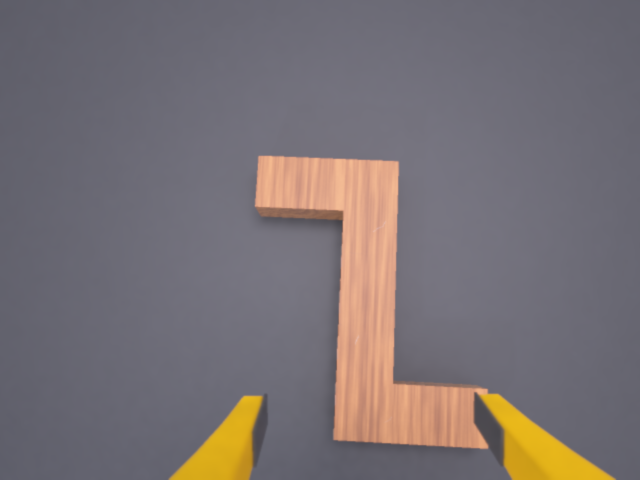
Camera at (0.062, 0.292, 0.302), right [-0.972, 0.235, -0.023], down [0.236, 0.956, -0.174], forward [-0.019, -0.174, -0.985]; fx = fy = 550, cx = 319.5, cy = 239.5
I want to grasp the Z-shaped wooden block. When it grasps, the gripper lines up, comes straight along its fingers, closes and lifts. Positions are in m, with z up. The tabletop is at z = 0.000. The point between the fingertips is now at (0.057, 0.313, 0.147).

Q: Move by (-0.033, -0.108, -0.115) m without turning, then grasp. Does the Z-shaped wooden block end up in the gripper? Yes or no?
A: No
